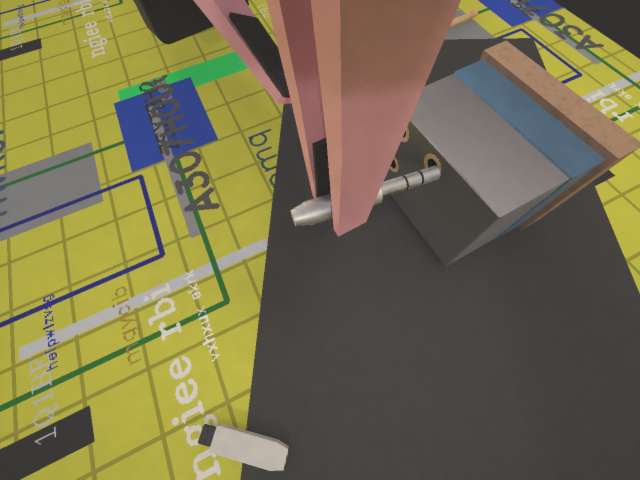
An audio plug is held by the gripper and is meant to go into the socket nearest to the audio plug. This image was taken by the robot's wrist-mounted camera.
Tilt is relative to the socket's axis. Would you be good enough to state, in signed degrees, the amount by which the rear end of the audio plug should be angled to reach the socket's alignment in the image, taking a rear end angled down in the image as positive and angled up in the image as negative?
+8°
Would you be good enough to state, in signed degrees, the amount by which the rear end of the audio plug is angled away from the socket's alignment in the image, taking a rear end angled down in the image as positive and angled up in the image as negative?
-8°
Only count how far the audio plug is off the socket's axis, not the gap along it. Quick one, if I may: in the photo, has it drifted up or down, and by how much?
Down, 4 mm
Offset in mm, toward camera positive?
8 mm
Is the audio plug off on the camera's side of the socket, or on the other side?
the camera's side
